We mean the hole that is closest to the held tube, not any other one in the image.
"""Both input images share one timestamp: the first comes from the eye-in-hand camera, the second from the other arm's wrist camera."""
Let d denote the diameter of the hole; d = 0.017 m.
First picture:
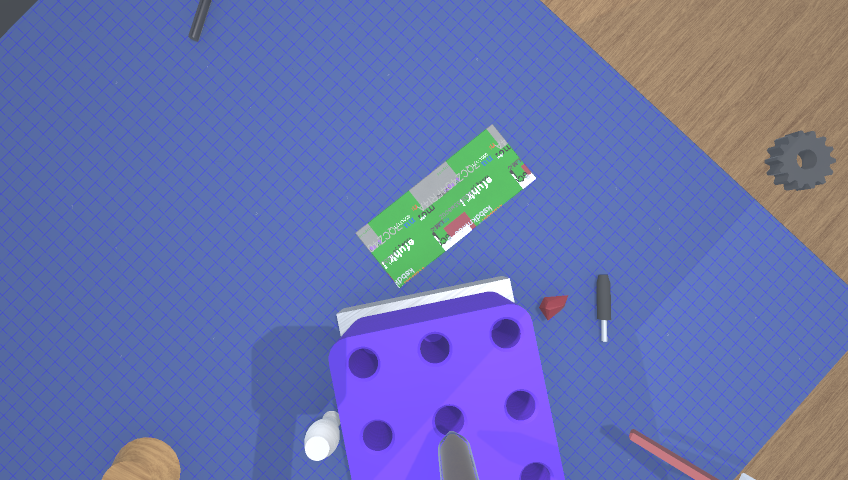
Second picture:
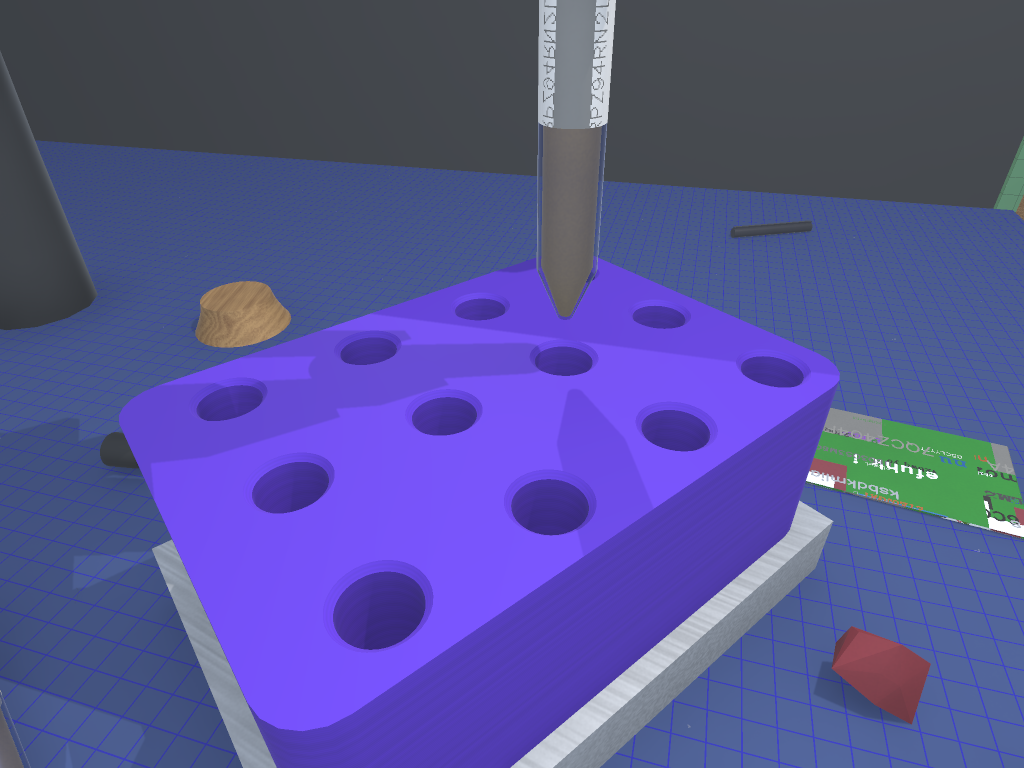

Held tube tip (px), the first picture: (451, 434)
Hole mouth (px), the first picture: (449, 422)
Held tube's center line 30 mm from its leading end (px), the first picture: (457, 470)
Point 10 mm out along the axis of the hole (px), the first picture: (451, 431)
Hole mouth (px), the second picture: (563, 356)
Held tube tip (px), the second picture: (564, 316)
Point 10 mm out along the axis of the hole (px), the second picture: (564, 327)
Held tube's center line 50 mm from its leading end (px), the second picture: (572, 130)
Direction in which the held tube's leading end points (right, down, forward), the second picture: [0.01, 0.82, 0.57]
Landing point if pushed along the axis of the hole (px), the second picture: (563, 356)
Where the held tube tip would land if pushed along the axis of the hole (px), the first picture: (449, 422)
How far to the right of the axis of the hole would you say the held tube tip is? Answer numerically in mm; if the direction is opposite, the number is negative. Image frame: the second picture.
0
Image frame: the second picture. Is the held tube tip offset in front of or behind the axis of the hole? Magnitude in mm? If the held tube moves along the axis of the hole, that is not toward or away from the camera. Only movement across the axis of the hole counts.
0 mm
